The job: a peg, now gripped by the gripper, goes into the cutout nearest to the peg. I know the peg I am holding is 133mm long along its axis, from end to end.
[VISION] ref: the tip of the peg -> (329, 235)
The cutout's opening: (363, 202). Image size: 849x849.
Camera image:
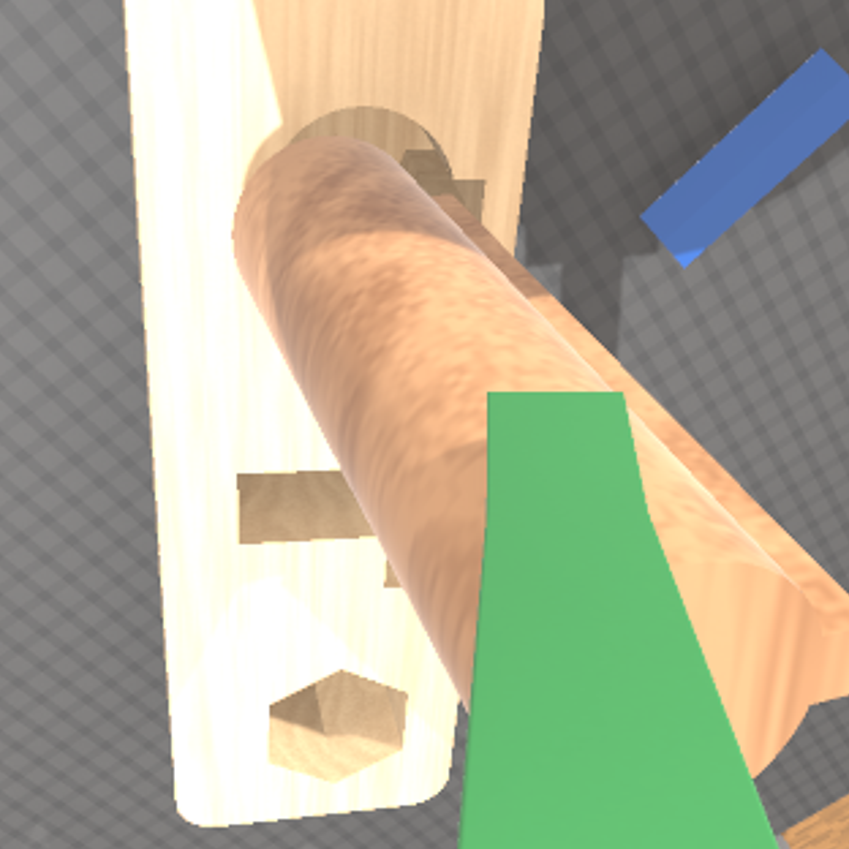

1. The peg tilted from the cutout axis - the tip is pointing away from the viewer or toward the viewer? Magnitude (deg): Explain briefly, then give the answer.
If it were straight, the peg would be seen about 24° from end-on
It's seen about 24° from end-on
Its rear end leans 24 - 24 = 0°
Answer: 0°

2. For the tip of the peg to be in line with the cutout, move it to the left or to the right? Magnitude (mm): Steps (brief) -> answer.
Tip at (329, 235), cutout at (363, 202)
Gap along the axis ≈ 12.2 mm
Pushed straight in, it lands at (319, 208)
Its miss has a component of 42.4 px to the left
Scale that way ≈ 5.45 px/mm
Offset = 42.4 / 5.45 = 7.8 mm
Answer: 7.8 mm right

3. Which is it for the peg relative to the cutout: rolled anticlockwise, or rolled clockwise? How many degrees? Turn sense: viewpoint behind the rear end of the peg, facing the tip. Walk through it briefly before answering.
Across its tip, its midline runs from (216, 251) to (437, 220)
Matched to the cutout, that would run from (215, 239) to (437, 232)
So it's rolled about 6° anticlockwise
Answer: 6° anticlockwise

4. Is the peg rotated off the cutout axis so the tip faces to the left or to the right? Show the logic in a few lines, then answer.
Tip at (329, 235)
50 mm back along its center line: (413, 354)
If it were straight, that would be at (380, 372)
The difference has a component of 37.6 px to the right
At about 6.84 px/mm, that's 37.6 / 6.84 = 5.5 mm
Its rear end leans asin(5.5 / 50) = 6° that way, so its tip points to the left
Answer: left

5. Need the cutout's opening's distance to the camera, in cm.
24.6 cm

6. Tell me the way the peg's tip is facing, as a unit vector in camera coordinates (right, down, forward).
[-0.34, -0.56, 0.75]
